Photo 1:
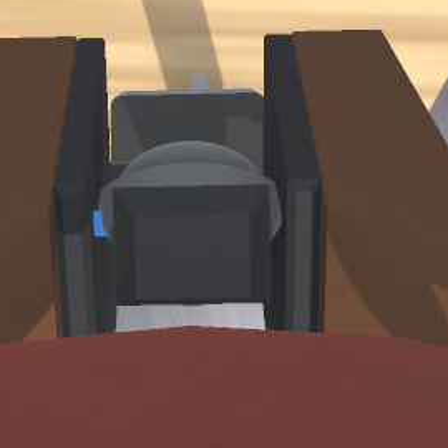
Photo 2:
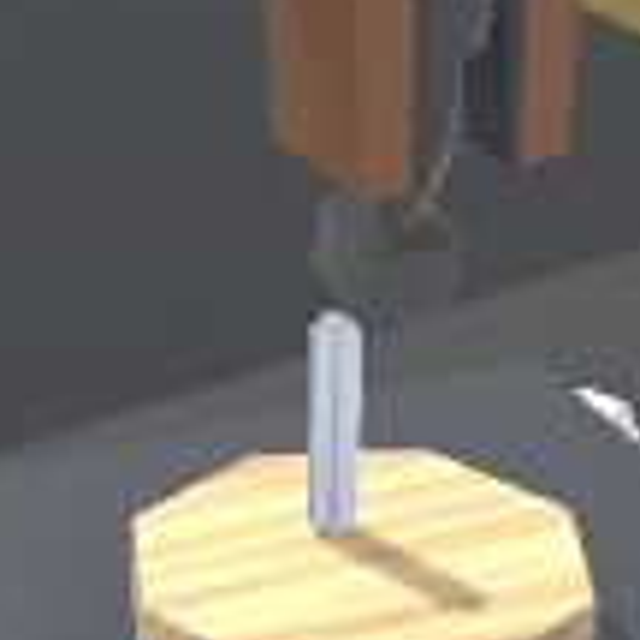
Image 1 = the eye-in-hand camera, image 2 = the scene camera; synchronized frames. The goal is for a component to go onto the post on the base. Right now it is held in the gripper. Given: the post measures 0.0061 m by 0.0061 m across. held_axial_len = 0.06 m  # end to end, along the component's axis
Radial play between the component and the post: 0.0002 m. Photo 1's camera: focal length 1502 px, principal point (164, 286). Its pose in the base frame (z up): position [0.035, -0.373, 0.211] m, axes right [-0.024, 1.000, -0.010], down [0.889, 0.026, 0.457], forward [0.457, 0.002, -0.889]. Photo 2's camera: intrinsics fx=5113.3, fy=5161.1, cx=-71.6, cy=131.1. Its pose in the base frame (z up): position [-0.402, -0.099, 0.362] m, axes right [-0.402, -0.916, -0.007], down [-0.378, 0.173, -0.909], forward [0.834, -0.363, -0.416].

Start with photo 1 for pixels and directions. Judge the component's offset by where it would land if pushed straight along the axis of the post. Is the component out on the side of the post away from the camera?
No

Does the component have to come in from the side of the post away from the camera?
No
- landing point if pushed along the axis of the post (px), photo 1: (188, 132)
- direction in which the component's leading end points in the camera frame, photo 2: [-0.13, 0.75, 0.65]
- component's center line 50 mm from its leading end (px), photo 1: (191, 231)

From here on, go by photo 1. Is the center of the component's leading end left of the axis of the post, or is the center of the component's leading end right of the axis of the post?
left

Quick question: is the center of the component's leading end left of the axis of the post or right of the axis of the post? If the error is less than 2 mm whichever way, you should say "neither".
neither
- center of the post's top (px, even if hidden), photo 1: (201, 204)
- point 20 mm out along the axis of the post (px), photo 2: (342, 167)
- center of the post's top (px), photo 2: (337, 316)
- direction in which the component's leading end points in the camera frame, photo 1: [0.01, -0.16, 0.99]

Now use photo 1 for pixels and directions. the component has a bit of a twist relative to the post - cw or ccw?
ccw

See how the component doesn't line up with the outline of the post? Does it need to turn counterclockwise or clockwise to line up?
clockwise
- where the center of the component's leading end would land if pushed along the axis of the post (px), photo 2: (376, 339)
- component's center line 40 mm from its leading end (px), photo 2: (441, 32)
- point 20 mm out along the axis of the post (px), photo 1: (204, 302)
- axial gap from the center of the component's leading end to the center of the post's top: 7.0 mm
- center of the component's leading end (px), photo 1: (188, 161)

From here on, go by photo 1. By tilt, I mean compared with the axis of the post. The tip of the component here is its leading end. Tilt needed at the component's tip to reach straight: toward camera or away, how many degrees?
Toward, 17.9°
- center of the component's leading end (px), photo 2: (378, 287)
